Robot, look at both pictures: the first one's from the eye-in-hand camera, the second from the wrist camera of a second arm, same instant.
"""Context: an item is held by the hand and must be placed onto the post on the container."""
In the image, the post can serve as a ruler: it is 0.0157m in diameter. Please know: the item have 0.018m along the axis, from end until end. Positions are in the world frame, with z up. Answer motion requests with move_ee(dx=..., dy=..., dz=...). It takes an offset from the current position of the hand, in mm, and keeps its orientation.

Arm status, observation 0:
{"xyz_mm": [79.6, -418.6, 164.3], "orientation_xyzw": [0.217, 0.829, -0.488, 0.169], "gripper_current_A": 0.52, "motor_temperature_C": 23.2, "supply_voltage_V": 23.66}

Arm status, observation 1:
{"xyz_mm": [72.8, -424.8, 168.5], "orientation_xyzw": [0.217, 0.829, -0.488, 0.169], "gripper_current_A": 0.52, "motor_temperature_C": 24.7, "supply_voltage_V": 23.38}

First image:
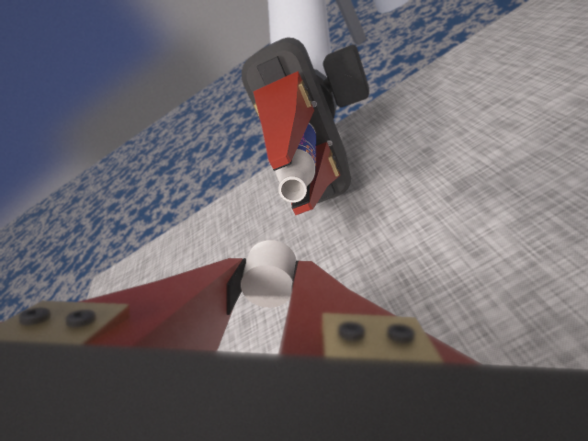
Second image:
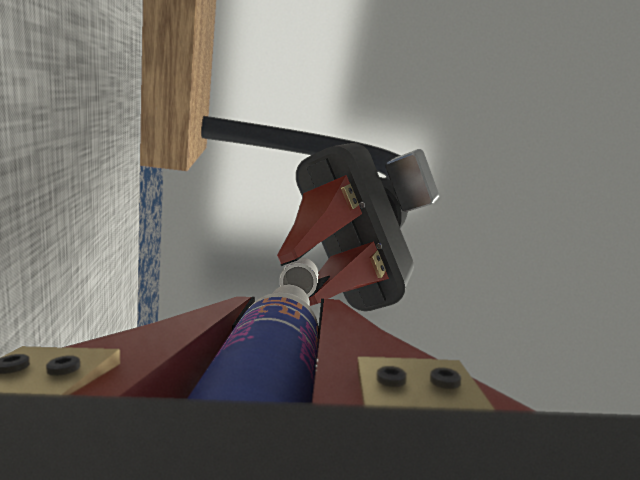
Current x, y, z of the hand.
[72.8, -424.8, 168.5]
